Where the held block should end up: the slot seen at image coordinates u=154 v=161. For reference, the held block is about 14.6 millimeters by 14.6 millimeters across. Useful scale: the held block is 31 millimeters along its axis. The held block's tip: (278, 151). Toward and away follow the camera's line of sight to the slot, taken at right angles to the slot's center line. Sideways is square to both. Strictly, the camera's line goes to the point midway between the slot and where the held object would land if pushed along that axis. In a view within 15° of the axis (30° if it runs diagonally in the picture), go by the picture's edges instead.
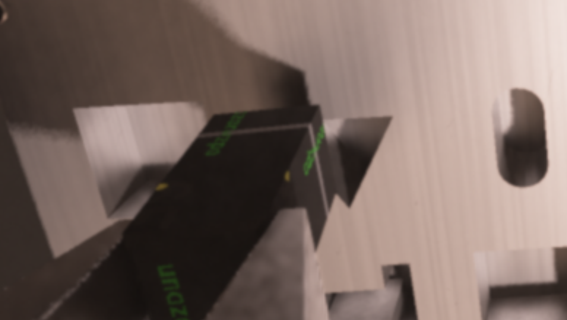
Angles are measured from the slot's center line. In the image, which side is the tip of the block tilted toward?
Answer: Left
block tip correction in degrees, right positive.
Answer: 4
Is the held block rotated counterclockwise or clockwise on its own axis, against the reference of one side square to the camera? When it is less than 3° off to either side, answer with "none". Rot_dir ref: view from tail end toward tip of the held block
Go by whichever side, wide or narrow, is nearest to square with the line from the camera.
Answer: counterclockwise
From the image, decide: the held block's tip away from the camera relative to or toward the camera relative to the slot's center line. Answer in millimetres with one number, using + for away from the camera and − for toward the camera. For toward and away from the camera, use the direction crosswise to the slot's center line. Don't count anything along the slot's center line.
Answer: -19.6
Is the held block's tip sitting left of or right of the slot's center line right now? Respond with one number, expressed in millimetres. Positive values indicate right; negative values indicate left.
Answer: 12.5
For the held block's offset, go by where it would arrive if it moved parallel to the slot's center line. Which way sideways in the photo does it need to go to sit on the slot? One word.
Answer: left
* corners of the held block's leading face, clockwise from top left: (224, 116), (315, 107), (330, 183), (242, 193)
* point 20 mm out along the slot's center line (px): (78, 233)
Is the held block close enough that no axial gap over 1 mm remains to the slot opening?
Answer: no
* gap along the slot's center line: 7.5 mm
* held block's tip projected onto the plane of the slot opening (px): (295, 128)
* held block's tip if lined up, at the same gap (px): (128, 185)
